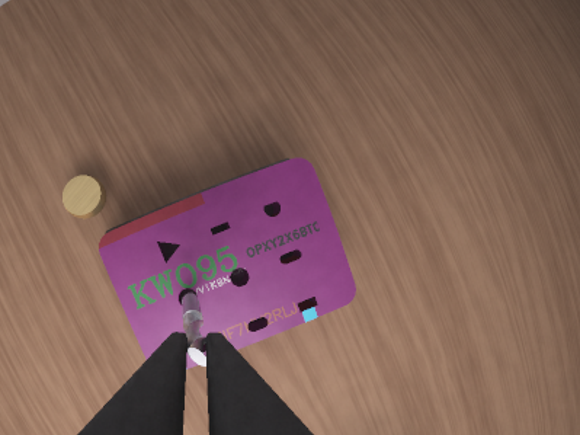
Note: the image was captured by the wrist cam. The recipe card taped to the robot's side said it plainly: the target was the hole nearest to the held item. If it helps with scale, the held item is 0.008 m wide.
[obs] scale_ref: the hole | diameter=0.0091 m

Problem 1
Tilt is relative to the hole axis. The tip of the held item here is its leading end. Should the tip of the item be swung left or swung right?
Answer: It should be swung right.

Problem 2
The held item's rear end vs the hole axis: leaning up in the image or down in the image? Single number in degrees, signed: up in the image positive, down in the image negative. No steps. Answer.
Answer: -3

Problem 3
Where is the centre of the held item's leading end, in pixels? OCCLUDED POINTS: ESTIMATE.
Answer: (190, 300)

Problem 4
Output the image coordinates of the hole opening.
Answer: (187, 298)

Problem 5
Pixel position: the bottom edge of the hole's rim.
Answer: (187, 307)

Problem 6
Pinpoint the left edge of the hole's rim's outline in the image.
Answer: (178, 298)

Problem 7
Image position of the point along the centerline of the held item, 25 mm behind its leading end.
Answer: (192, 314)

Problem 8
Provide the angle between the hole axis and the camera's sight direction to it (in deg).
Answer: 10

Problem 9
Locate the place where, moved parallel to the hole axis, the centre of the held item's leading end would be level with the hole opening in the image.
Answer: (190, 298)

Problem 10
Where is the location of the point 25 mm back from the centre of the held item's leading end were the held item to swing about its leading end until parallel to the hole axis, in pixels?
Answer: (189, 311)

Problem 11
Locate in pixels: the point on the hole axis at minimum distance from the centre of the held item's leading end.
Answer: (187, 300)
